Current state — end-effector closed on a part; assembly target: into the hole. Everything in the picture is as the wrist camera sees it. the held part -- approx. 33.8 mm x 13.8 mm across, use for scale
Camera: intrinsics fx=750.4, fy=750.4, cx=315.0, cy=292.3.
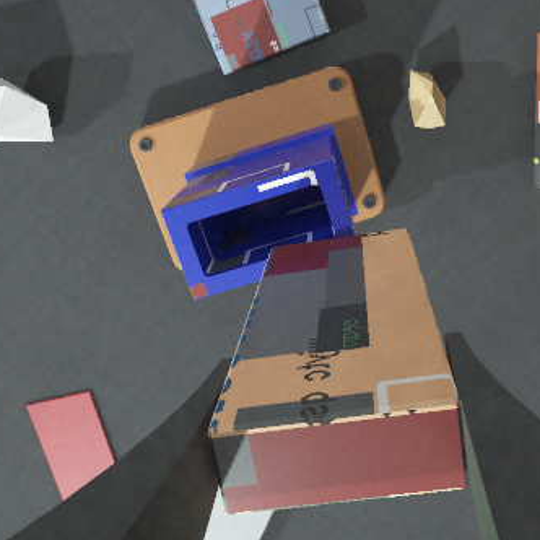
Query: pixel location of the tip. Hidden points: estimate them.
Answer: (342, 263)
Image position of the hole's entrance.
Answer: (261, 231)
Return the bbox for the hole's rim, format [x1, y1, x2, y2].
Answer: [185, 182, 336, 278]
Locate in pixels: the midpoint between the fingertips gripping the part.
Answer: (342, 365)
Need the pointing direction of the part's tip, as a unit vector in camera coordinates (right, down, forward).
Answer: [0.04, -0.33, 0.94]
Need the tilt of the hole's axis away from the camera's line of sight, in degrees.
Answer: 13.6°
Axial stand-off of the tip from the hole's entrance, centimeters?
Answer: Can't tell exactly when looking along the axis: roughly 0.00 to 0.70 cm. A side view would help.
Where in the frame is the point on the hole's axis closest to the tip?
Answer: (260, 233)
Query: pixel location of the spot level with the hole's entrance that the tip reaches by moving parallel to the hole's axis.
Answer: (342, 261)
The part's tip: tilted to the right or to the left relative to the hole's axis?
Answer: right
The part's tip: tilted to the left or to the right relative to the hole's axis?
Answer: right
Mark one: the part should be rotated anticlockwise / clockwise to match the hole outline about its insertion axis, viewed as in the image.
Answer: anticlockwise
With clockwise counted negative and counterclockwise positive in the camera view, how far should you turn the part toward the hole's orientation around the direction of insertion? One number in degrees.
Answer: +8.2°
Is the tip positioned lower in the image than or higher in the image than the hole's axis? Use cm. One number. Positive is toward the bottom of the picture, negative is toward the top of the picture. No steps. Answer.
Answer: 0.76
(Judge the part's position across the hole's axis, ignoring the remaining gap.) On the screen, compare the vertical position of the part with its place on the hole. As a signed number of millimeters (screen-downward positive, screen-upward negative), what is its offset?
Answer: +7.6 mm
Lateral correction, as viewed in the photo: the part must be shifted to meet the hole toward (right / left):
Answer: Left
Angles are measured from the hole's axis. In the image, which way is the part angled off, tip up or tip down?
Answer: Tip up
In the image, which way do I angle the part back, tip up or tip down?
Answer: Tip down
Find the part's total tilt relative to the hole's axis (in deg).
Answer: 2.8°
